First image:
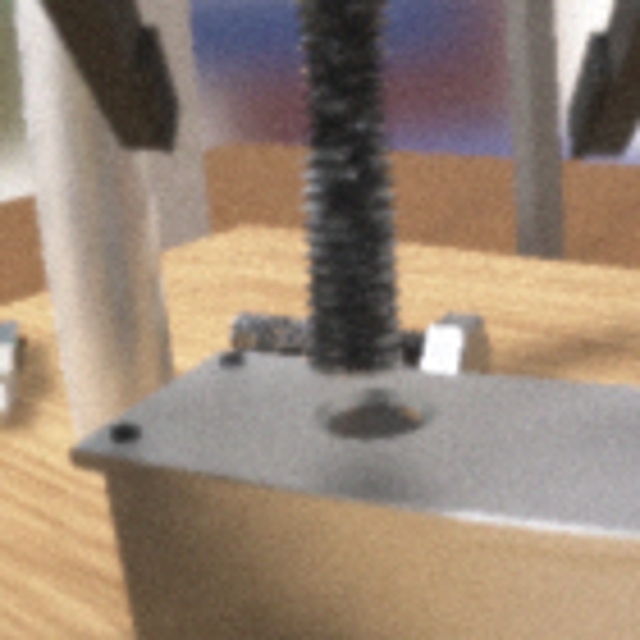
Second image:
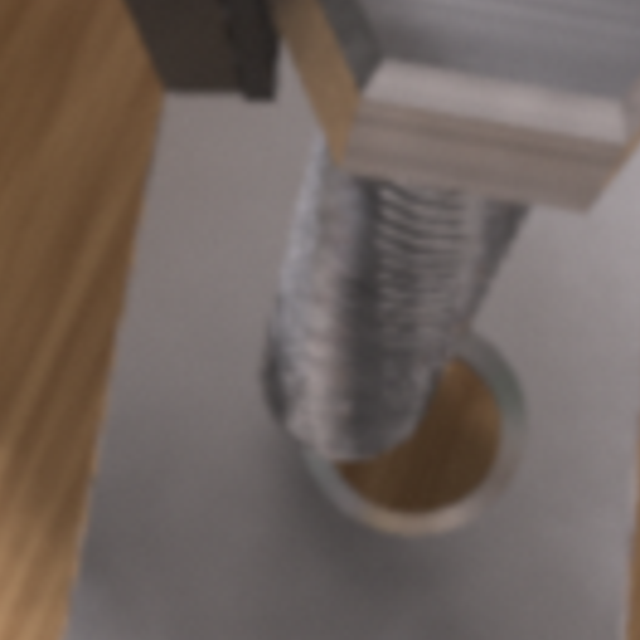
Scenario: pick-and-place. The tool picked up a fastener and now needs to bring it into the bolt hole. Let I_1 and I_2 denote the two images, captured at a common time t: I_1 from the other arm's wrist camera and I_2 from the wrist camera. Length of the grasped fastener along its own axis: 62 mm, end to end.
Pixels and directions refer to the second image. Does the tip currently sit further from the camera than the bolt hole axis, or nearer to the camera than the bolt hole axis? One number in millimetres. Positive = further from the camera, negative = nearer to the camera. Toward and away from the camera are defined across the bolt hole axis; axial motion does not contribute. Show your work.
The second image: tip at (345, 377), bolt hole at (414, 421)
The first image: tip at (355, 366), bolt hole at (374, 413)
Let g be the gap along the axis, d the offset away from the second image's camera, and s the offset to the right in the second image
s ≈ -4.8 mm
In the second image it looks 2.5 mm out along the axis: 0.29 g + 0.95 d + 0.05 s = 2.5
In the first image it looks 5.9 mm out along the axis: 0.91 g + 0.14 d + 0.39 s = 5.9
Solving: g = 8.5 mm, d = 0.3 mm
So: 0.3
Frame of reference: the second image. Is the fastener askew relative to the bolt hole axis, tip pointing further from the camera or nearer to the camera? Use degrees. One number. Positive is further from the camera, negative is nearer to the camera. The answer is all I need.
0
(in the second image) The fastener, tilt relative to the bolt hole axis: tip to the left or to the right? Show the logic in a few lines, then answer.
Tip at (345, 377)
50 mm back along its center line: (472, 39)
If it were straight, that would be at (340, 33)
The difference has a component of 131.9 px to the right
At about 21.73 px/mm, that's 131.9 / 21.73 = 6.1 mm
Its back end leans asin(6.1 / 50) = 7° that way, so its tip points to the left
So: left
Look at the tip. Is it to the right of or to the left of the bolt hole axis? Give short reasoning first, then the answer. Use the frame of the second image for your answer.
Tip at (345, 377), bolt hole at (414, 421)
Gap along the axis ≈ 8.5 mm
Pushed straight in, it lands at (346, 415)
Its miss has a component of 68.2 px to the left
Scale that way ≈ 14.1 px/mm
Offset = 68.2 / 14.1 = 4.8 mm
So: left
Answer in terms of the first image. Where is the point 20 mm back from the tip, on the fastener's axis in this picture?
(349, 204)
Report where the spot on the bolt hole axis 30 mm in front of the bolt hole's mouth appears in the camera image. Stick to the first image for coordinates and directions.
(358, 186)
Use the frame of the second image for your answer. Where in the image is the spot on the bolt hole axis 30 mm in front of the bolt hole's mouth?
(427, 268)
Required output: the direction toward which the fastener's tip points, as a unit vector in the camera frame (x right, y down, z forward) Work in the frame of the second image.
[-0.18, 0.40, 0.90]
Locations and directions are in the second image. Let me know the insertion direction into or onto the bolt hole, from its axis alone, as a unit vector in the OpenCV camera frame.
[-0.06, 0.40, 0.91]
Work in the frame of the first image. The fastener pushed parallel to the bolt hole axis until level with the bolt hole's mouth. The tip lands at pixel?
(360, 428)
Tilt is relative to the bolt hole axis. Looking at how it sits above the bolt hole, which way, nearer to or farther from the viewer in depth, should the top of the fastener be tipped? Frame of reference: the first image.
Toward the viewer
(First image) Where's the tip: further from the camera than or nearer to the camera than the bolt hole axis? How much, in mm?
4.4 mm nearer
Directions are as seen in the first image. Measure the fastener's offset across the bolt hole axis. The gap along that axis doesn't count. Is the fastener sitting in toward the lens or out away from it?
in
